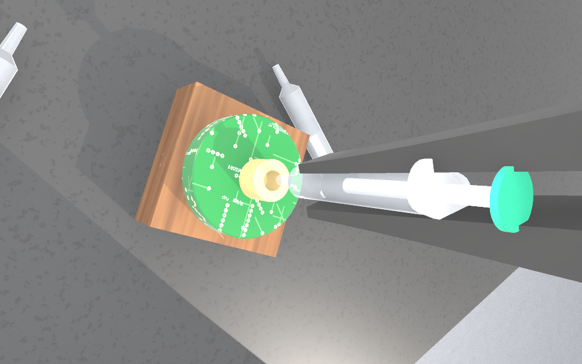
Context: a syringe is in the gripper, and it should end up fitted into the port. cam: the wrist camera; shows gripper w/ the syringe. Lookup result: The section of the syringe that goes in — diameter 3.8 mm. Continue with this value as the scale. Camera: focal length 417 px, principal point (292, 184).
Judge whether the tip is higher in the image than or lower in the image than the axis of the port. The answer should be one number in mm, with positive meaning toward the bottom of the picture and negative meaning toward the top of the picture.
-0.5

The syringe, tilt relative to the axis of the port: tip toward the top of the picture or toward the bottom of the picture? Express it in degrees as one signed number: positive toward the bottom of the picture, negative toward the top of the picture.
0.0

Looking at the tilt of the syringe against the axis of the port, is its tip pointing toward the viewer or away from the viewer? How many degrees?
0.0 deg

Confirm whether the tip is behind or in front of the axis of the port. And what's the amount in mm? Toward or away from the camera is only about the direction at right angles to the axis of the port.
1.3 mm behind

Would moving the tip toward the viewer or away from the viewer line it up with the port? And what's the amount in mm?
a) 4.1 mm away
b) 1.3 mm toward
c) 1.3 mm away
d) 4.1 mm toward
b

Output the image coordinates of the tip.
(279, 179)

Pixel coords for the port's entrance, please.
(272, 180)

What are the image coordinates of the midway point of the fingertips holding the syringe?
(315, 184)

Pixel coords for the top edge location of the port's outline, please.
(273, 170)

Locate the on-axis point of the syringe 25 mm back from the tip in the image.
(326, 183)

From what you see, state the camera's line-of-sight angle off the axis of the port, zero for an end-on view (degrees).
31.8

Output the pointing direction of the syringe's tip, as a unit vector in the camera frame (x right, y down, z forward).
[-0.56, -0.05, 0.82]

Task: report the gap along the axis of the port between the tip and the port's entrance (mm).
2.1

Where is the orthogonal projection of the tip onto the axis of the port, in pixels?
(276, 180)

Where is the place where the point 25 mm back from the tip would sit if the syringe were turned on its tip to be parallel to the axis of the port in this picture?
(326, 183)

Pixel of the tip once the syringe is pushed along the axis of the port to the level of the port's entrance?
(276, 179)
